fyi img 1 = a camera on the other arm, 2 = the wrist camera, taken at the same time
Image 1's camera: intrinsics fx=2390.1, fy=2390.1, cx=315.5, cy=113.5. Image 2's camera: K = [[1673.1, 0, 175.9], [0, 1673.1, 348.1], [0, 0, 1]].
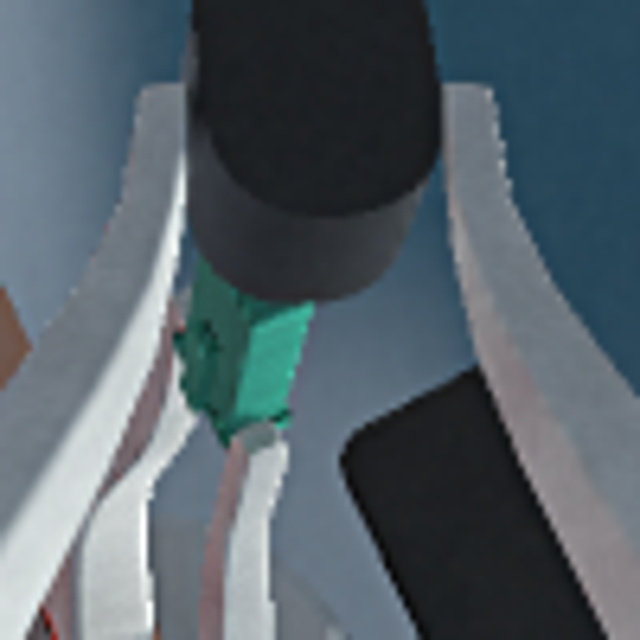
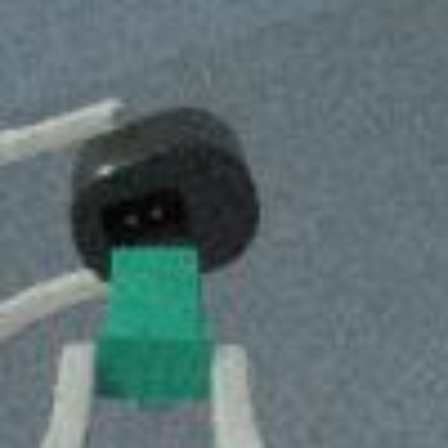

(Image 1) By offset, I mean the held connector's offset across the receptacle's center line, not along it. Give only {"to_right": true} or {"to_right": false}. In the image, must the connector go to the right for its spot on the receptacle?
{"to_right": true}
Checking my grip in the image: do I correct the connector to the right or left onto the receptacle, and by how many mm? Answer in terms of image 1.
Right, 2 mm
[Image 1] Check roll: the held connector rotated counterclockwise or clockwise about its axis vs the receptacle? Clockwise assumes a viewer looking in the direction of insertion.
Clockwise
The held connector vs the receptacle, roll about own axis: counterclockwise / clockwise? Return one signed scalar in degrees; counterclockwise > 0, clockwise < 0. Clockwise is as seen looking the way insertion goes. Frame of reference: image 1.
-17
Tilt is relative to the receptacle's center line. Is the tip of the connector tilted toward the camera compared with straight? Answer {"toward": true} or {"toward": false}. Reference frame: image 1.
{"toward": false}
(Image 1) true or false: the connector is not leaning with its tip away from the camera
false
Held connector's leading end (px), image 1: (259, 261)
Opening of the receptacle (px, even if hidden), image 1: (301, 195)
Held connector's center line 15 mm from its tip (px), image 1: (241, 338)
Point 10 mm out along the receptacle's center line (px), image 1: (286, 249)
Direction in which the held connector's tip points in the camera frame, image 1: [0.12, -0.46, -0.88]
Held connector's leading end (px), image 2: (155, 273)
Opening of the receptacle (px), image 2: (144, 221)
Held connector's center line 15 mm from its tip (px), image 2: (155, 327)
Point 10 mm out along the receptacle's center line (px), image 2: (147, 250)
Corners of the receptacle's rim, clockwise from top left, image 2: (95, 208), (177, 184), (192, 233), (111, 257)
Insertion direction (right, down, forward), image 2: [-0.05, -0.38, 0.92]
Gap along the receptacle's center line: 13 mm
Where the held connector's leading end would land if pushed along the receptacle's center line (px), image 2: (151, 234)
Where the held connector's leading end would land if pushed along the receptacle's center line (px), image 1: (277, 193)
